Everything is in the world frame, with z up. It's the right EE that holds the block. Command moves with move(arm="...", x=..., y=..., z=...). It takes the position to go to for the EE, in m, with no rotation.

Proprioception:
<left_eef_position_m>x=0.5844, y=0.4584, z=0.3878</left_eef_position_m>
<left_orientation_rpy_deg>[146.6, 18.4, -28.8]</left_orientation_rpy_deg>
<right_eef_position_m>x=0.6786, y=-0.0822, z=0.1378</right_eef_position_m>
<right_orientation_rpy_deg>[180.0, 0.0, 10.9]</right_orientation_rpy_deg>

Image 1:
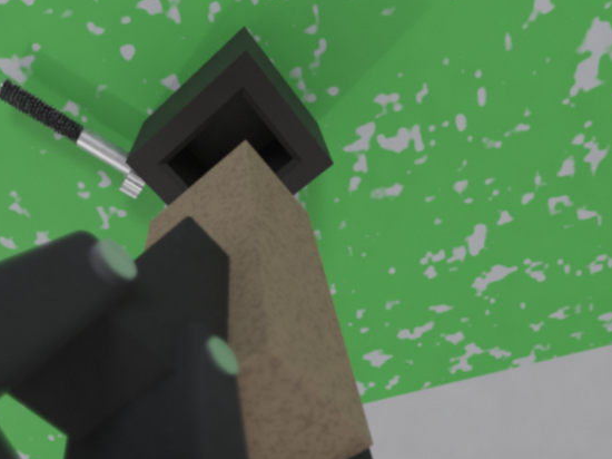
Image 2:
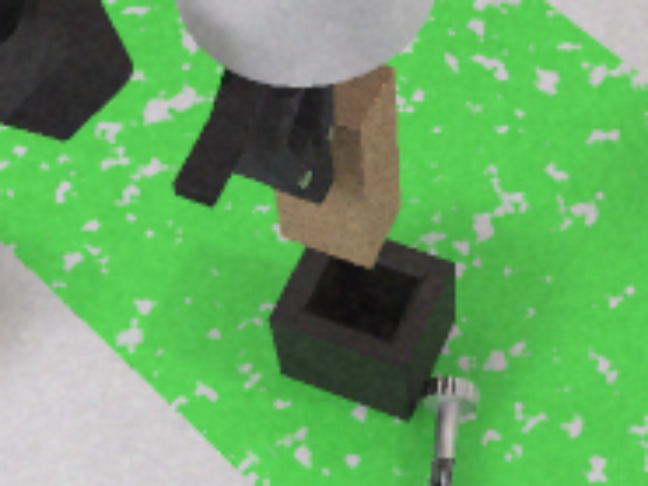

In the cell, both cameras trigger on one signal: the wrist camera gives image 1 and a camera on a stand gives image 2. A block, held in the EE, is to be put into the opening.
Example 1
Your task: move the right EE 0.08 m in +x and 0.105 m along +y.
move(arm="right", x=0.7586, y=0.0228, z=0.1378)
